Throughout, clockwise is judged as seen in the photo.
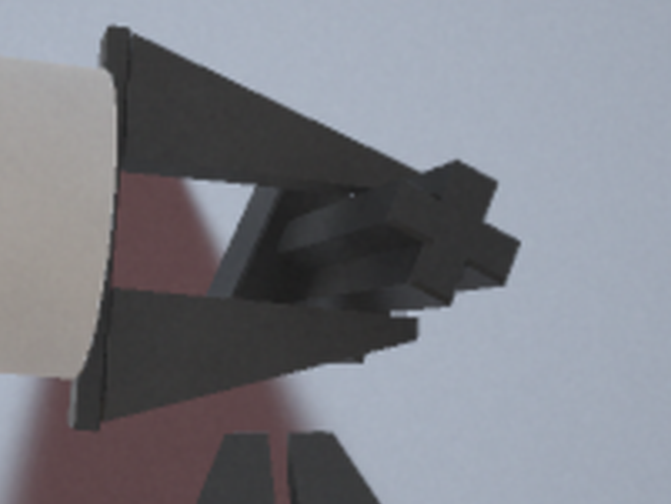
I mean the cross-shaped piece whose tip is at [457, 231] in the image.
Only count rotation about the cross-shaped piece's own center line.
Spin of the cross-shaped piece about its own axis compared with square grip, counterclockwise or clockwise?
Clockwise
